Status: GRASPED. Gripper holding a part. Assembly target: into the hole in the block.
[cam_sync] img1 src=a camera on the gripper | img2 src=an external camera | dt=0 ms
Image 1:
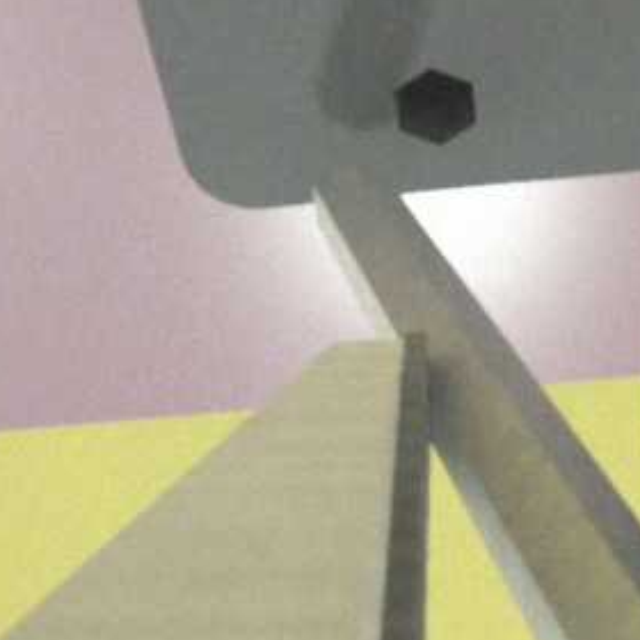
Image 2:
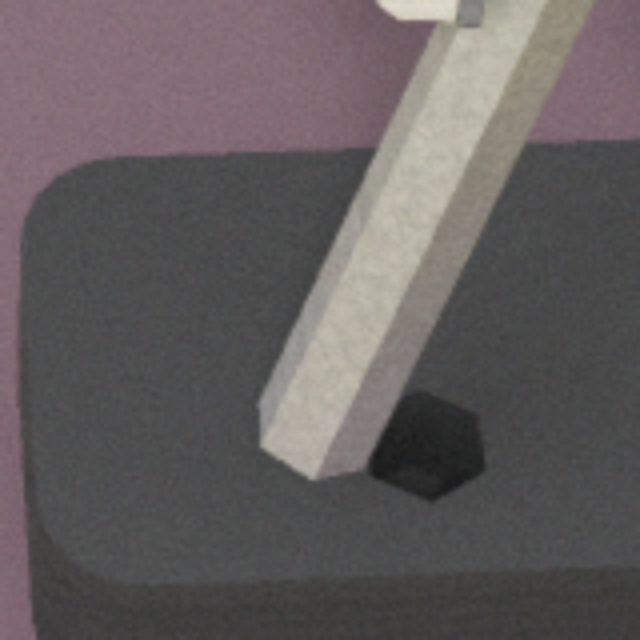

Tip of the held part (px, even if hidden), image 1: (350, 197)
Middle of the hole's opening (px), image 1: (435, 107)
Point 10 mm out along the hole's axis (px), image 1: (435, 164)
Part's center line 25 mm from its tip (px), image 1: (417, 306)
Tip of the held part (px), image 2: (308, 441)
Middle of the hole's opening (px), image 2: (425, 445)
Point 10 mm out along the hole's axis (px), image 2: (437, 362)
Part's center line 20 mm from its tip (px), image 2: (416, 217)
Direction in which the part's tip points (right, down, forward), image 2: [-0.32, 0.71, 0.62]
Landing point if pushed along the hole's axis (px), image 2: (301, 504)
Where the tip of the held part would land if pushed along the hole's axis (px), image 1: (354, 152)
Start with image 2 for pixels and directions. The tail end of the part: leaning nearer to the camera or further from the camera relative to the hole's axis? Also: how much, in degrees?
Further, 15.6°
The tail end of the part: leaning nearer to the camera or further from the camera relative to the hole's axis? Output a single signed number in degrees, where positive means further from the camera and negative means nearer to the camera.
+15.6
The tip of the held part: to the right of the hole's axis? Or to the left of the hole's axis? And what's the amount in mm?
Left, 7 mm
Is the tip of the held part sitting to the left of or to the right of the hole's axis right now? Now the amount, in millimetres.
Left, 7 mm
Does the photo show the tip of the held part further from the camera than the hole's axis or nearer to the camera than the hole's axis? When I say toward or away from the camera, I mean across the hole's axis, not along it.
Nearer
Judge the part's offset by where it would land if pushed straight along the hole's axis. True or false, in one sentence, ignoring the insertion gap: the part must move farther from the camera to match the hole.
True, it must move farther from the camera.
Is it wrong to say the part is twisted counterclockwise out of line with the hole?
Yes
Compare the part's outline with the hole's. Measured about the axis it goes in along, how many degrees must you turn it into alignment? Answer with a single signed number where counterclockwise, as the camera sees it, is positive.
+5.1 degrees
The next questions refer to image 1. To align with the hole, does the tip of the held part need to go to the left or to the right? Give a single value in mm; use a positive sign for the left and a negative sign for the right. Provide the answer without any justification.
-8
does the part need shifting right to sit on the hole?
yes
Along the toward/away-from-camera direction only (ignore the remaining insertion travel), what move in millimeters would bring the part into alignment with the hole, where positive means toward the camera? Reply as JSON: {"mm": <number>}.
{"mm": 6}
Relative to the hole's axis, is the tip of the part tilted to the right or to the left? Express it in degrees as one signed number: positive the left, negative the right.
+14.4
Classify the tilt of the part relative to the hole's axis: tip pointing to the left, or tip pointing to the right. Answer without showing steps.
Left
